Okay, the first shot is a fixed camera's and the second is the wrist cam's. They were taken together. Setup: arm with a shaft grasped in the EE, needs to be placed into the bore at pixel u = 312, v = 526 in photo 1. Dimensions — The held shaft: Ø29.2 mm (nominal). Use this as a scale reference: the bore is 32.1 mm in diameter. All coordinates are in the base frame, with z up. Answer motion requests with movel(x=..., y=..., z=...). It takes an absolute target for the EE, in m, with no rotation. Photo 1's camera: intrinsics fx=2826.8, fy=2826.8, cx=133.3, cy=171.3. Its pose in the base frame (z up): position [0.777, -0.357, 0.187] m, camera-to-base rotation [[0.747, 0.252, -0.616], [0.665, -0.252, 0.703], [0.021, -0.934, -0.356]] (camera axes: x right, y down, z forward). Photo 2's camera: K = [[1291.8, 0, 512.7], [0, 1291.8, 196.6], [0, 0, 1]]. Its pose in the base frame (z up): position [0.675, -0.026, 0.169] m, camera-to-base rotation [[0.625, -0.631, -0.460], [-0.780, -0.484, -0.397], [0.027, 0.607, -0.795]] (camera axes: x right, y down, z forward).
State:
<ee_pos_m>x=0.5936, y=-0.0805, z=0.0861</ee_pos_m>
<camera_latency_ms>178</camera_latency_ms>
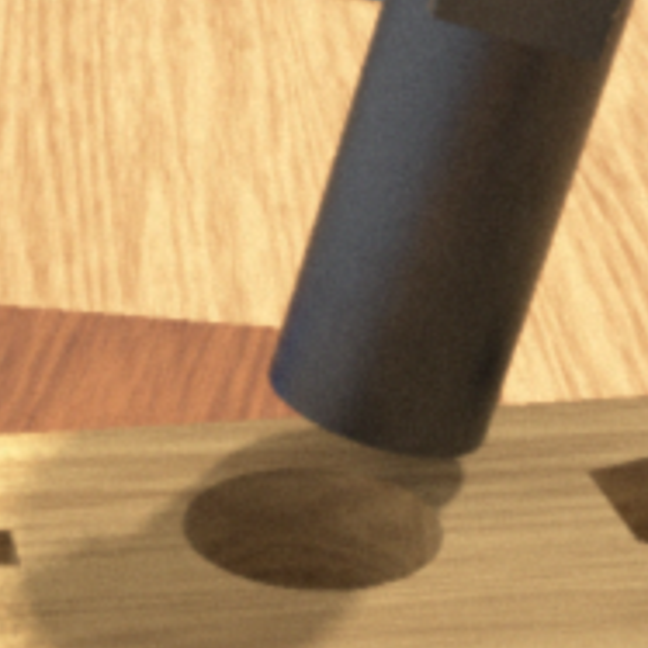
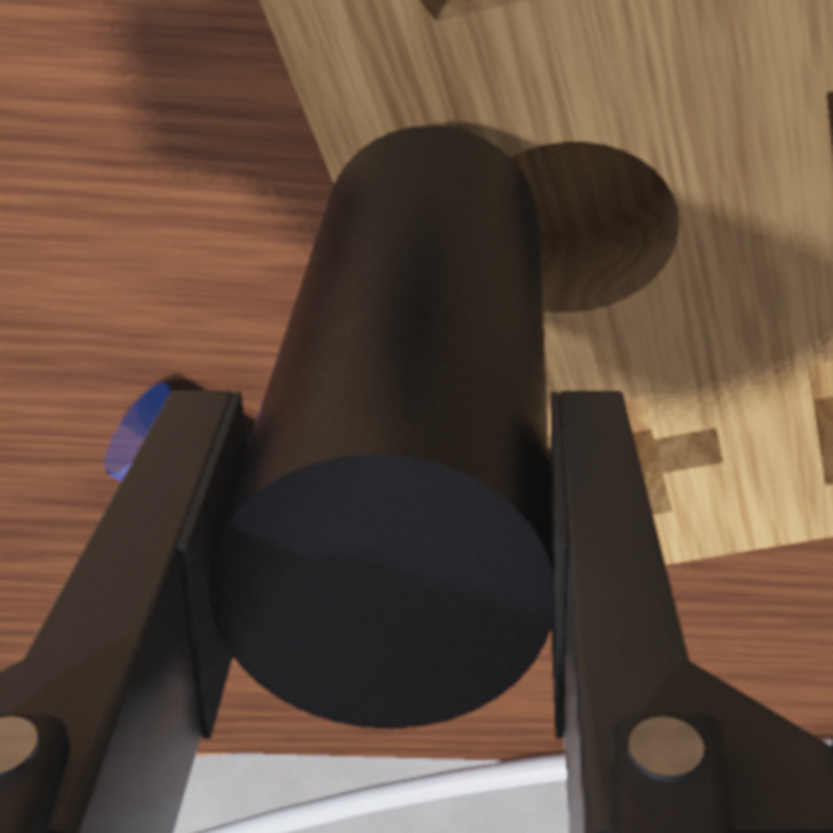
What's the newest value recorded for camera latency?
178 ms
